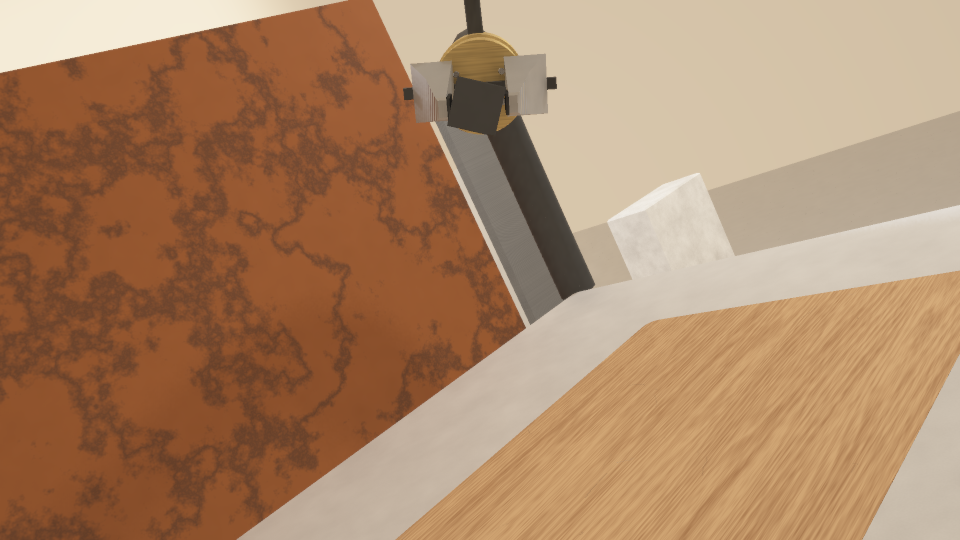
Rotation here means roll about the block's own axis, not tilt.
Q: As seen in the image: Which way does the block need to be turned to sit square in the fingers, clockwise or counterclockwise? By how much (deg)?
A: Counterclockwise, 17°
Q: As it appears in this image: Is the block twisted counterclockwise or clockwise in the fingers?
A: Clockwise
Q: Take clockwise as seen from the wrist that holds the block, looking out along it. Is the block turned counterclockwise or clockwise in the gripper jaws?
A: Counterclockwise
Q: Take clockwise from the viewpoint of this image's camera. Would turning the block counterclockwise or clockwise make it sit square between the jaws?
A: Counterclockwise
